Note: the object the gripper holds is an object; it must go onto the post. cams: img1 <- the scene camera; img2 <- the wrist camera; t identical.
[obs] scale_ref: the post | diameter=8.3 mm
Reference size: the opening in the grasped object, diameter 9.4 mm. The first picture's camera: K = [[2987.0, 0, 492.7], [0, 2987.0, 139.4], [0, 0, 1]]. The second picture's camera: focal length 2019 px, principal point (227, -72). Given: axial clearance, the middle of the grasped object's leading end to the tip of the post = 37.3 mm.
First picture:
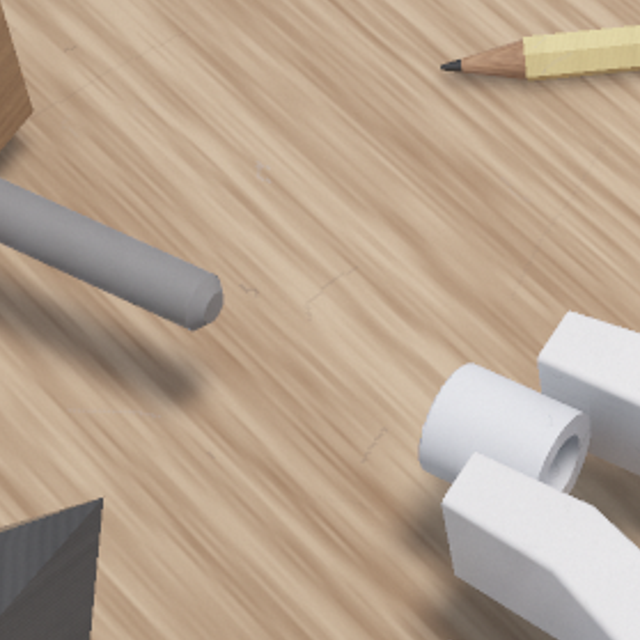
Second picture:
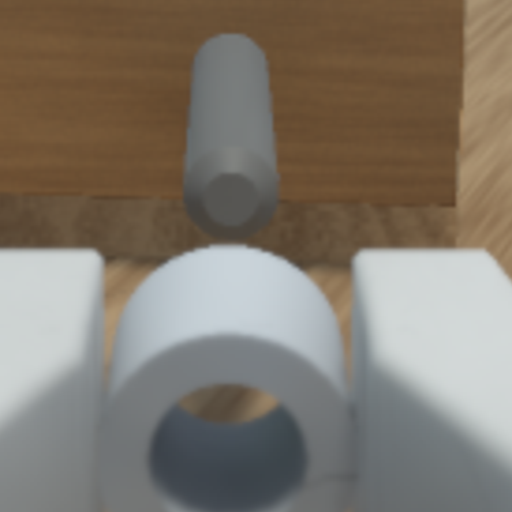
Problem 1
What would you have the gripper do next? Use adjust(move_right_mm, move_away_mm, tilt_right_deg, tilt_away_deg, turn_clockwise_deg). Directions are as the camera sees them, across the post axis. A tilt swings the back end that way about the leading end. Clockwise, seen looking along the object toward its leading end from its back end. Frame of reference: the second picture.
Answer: adjust(0.3, -0.2, 0, 0, 0)
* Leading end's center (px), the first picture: (448, 417)
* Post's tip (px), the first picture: (214, 307)
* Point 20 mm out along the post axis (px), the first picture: (338, 364)
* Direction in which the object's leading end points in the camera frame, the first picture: [-0.86, -0.35, 0.37]
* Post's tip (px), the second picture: (230, 199)
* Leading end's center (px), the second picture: (227, 356)
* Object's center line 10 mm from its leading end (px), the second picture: (227, 414)
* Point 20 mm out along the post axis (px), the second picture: (231, 272)
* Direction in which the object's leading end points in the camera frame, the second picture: [0.00, -0.14, 0.99]
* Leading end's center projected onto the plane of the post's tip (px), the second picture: (227, 201)
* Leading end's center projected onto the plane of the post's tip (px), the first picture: (213, 309)
